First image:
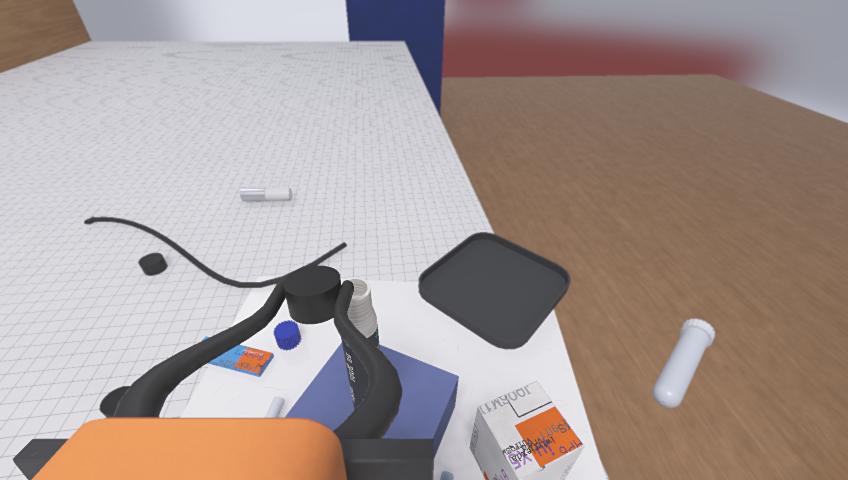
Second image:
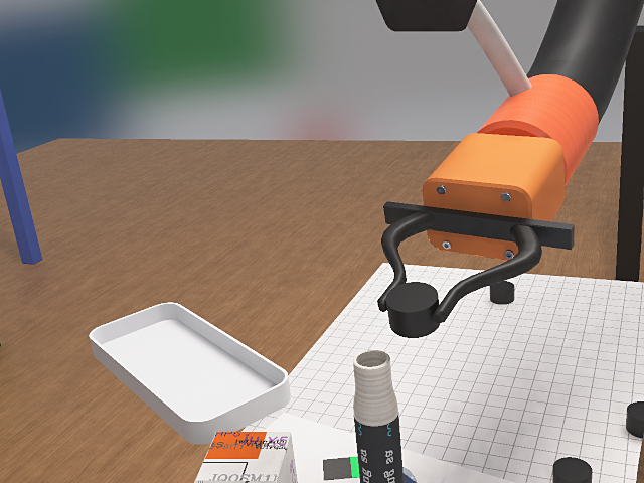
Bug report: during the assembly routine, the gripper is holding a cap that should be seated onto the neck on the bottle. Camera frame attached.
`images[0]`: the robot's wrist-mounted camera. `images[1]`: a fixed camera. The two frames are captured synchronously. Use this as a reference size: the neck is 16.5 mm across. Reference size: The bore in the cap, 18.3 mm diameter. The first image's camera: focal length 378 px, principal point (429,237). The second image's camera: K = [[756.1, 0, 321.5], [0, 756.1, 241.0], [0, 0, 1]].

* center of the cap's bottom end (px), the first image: (316,307)
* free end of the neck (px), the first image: (353,288)
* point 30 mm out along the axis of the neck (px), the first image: (347,240)
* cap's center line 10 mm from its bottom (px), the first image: (313,288)
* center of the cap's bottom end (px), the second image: (415,322)
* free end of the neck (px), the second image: (371,359)
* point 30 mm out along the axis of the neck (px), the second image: (366,296)
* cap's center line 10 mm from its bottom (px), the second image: (412,304)
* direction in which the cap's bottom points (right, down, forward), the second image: [0.17, 0.85, 0.50]
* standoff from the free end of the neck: 9.6 mm
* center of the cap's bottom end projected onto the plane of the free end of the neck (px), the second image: (416,341)
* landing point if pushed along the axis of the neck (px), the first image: (320,322)
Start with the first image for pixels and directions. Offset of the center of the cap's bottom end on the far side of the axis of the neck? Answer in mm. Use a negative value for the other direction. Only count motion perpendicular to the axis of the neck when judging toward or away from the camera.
-16.7
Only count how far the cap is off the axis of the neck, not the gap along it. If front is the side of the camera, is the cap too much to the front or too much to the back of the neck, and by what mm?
Too much to the front, 16.7 mm.
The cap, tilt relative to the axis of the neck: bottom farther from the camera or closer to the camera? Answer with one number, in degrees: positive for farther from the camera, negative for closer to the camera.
-10
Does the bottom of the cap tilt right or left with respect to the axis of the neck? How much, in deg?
2° left
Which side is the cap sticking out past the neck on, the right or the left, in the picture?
left
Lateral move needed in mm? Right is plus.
17.4 mm
